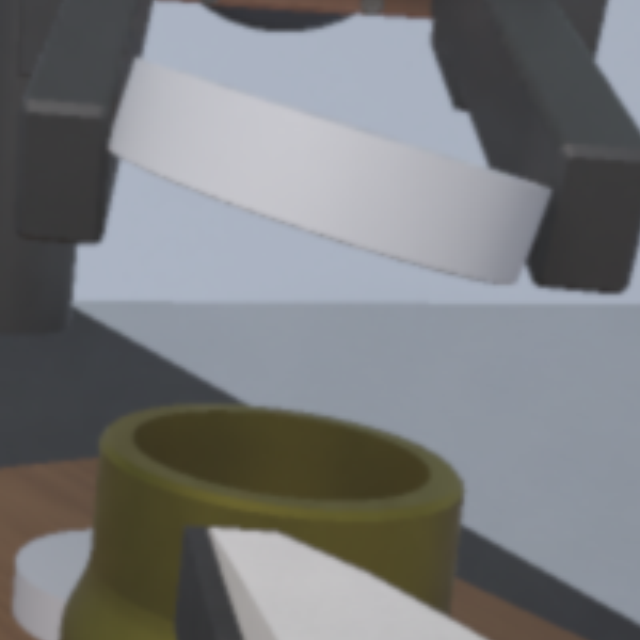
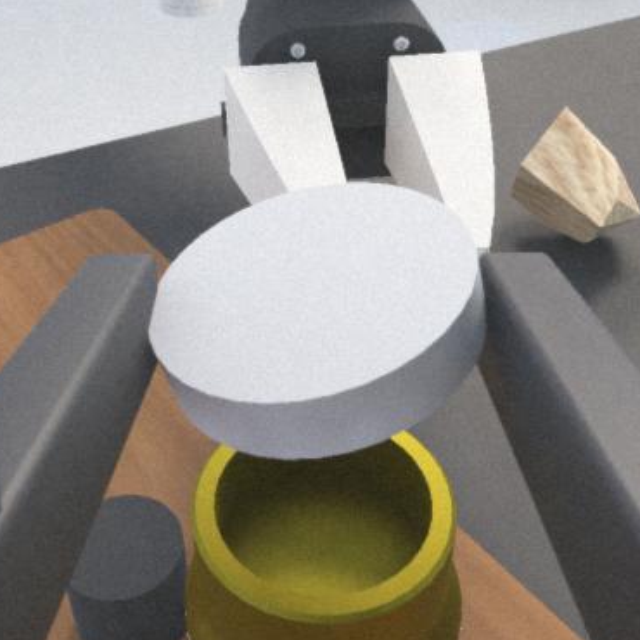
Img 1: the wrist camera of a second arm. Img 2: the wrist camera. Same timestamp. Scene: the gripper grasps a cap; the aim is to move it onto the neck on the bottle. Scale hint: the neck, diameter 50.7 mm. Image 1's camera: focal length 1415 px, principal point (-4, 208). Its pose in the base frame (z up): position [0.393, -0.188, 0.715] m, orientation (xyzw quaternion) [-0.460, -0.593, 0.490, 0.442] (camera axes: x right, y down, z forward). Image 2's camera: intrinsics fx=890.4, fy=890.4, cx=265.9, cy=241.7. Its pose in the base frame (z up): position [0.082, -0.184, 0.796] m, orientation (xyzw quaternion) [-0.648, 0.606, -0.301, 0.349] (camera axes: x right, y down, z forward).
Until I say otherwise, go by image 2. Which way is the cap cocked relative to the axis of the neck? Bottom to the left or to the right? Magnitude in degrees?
13° right

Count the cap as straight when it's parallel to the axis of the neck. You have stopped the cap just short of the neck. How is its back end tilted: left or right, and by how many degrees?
Left, 13°

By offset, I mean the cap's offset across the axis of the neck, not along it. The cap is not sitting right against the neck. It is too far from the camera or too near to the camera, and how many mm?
Too far from the camera, by 7.4 mm.

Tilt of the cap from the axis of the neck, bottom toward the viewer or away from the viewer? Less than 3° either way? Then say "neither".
neither
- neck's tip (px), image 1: (278, 451)
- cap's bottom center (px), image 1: (305, 211)
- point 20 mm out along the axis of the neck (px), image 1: (292, 312)
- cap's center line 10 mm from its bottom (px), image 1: (330, 140)
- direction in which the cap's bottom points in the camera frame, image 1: [-0.30, 0.94, 0.14]
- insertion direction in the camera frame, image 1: [-0.07, 0.99, 0.13]
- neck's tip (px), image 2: (322, 498)
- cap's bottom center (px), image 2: (324, 333)
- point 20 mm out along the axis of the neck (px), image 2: (322, 424)
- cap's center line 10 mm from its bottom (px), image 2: (310, 289)
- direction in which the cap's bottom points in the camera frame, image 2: [0.26, 0.79, 0.56]
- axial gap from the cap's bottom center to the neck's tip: 35.1 mm
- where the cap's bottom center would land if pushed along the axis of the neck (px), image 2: (323, 467)
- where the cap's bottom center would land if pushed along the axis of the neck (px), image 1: (279, 466)
